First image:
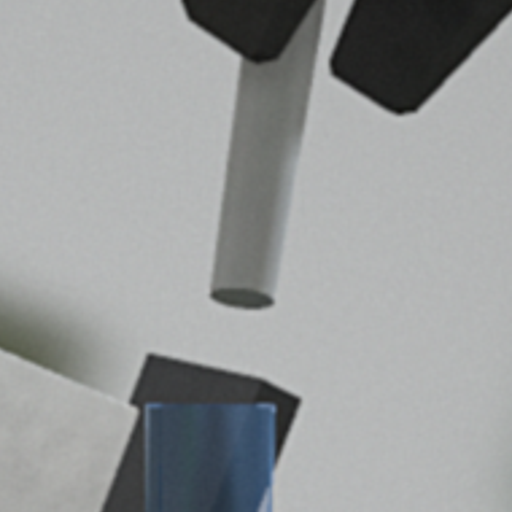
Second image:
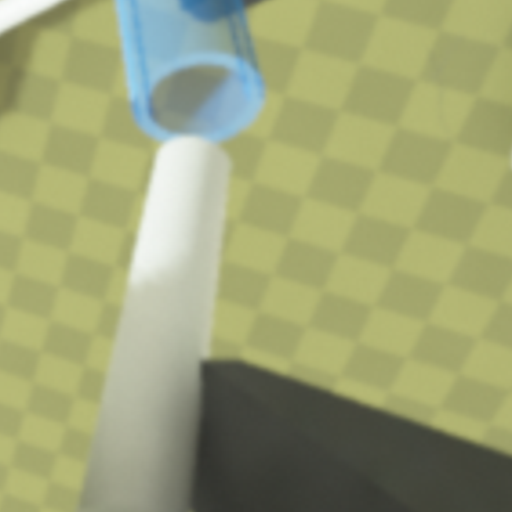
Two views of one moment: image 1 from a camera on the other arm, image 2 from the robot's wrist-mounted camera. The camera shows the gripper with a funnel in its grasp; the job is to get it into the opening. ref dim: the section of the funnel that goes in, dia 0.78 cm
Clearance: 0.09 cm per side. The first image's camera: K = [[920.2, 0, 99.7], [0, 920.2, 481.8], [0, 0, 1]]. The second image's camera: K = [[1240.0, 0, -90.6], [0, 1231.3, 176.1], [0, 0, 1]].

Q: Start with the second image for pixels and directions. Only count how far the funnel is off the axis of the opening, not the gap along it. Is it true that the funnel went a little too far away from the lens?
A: No
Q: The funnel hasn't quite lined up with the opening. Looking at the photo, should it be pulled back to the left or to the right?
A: It should be pulled back to the right.
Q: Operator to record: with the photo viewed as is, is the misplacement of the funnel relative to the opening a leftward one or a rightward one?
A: Leftward
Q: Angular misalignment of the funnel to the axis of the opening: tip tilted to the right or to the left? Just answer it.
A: right
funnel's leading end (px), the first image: (241,298)
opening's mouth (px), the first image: (209,405)
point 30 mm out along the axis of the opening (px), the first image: (213,82)
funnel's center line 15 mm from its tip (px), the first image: (264,150)
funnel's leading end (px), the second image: (193,162)
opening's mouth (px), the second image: (198,100)
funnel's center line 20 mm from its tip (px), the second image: (161,345)
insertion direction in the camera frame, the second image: [0.02, -0.73, 0.68]
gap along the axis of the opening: 10 mm
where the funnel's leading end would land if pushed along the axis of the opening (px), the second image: (179,84)
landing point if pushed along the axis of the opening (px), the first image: (240,405)
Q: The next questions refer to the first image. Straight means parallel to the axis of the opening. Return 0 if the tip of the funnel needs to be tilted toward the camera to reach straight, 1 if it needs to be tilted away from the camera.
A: 1
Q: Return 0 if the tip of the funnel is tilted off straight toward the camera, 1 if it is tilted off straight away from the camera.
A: 0
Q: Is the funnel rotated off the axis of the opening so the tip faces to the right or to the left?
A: left
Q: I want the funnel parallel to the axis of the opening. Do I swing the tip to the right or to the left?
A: right
